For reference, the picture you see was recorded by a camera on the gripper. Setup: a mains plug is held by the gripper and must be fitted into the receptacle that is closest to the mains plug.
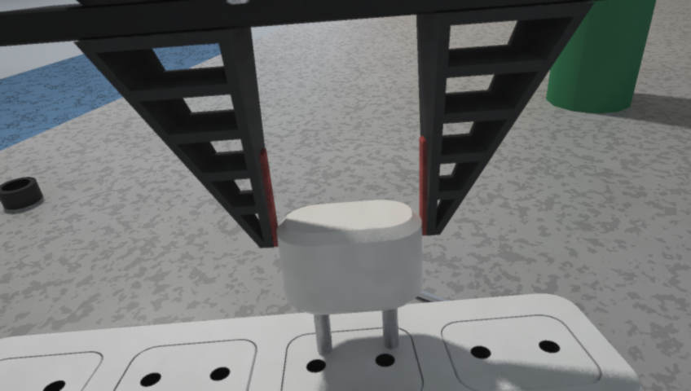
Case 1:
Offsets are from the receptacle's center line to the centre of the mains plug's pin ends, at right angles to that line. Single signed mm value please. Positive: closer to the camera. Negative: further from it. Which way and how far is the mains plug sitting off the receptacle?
-5.7
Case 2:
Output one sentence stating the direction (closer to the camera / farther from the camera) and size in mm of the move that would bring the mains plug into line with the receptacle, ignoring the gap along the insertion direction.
Move it 5.7 mm closer to the camera.
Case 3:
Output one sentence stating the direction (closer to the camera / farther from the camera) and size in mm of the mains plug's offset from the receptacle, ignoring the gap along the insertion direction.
The mains plug is 5.7 mm farther from the camera.
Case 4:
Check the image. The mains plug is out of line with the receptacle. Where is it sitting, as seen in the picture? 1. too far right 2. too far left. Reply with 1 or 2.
1
